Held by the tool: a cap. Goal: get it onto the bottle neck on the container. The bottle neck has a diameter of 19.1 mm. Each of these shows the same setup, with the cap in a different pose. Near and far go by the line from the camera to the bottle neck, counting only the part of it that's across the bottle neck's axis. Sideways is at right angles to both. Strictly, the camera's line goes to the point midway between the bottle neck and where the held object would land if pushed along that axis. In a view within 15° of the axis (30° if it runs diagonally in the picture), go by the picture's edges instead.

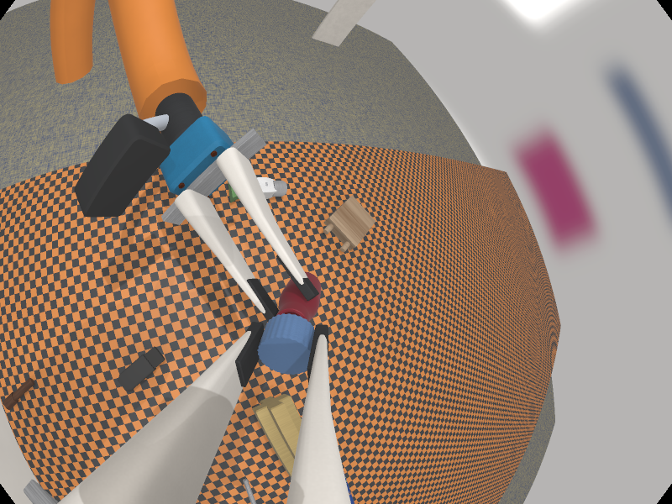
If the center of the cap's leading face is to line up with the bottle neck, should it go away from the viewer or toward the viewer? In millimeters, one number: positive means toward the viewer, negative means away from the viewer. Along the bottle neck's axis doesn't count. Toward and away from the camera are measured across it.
-1.0

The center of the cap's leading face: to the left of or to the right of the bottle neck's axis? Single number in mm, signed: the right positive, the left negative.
1.5

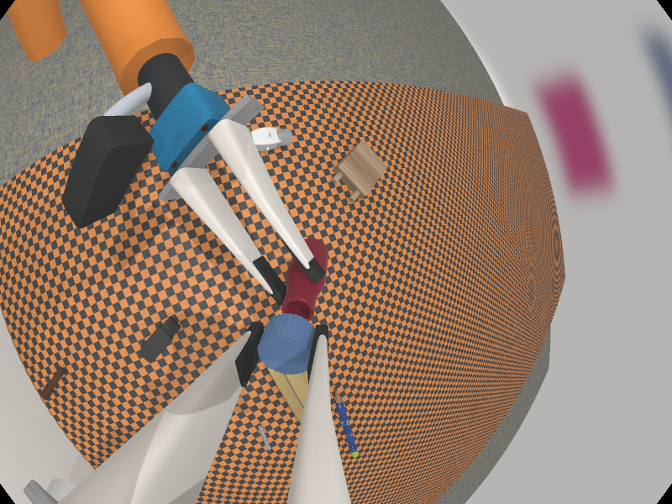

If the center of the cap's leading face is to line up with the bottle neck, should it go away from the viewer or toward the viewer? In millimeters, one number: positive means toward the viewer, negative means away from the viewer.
-1.8

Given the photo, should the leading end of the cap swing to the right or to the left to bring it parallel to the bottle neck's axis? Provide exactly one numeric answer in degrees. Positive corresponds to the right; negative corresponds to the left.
-2

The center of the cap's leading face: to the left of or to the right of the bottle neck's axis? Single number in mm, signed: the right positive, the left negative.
-0.7

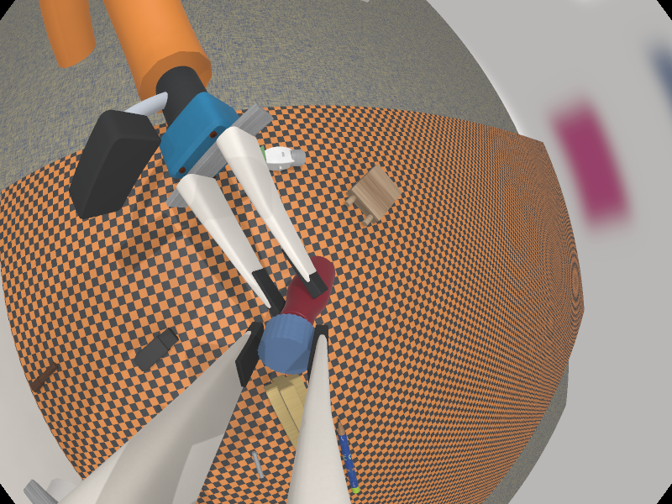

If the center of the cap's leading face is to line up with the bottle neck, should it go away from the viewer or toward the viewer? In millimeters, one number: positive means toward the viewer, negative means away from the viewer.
0.2

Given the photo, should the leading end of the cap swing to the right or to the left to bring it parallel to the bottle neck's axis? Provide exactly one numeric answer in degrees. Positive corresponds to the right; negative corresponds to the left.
7

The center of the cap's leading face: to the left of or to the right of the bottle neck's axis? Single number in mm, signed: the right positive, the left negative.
0.1

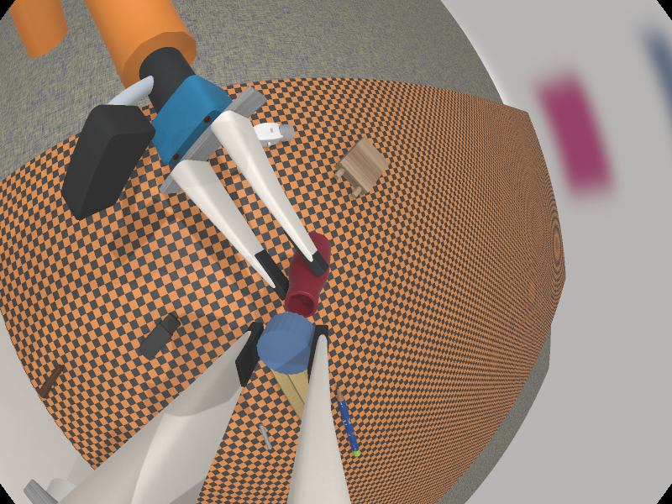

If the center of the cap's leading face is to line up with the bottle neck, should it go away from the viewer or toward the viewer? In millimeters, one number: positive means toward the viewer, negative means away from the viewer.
4.0

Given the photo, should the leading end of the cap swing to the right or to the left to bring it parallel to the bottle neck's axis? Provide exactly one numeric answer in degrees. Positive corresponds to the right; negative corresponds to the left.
-4

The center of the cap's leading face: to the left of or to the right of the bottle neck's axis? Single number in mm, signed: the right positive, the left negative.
-1.5

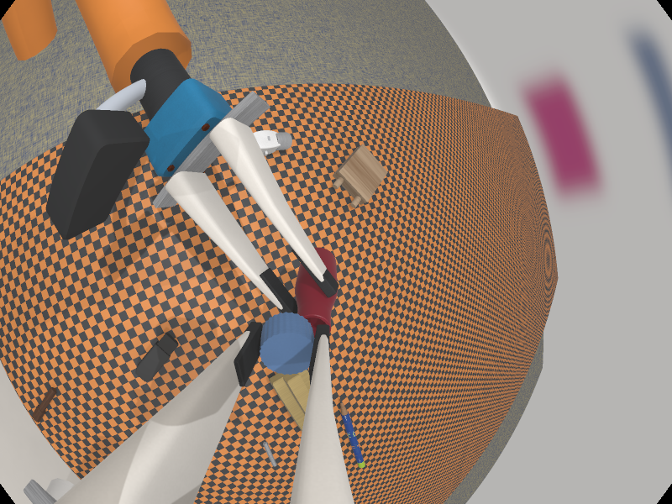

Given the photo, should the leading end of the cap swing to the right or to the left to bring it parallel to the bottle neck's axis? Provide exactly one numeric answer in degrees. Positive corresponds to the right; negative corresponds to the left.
8

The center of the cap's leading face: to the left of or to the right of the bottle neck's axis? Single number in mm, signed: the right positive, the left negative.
-12.9

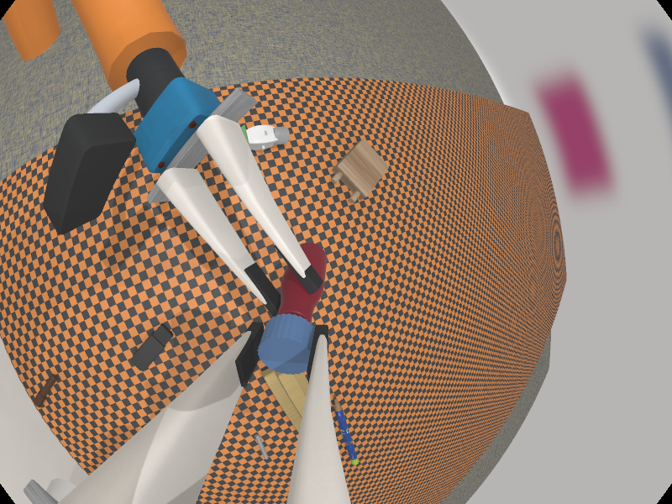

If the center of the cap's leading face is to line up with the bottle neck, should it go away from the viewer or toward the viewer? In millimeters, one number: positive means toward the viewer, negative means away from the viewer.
0.0

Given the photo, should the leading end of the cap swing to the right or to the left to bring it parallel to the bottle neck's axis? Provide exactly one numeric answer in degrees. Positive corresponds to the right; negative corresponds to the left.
0

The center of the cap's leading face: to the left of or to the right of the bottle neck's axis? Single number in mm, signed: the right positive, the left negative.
0.0

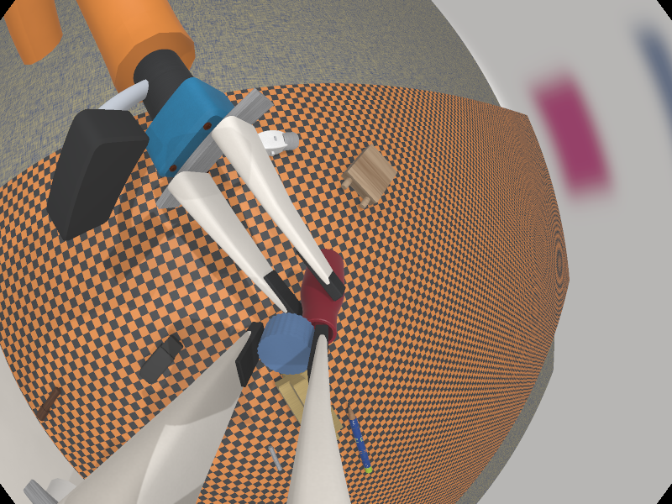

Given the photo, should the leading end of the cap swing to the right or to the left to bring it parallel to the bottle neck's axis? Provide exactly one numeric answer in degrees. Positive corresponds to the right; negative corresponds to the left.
0

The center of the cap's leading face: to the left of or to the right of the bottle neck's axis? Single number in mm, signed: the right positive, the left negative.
-13.7
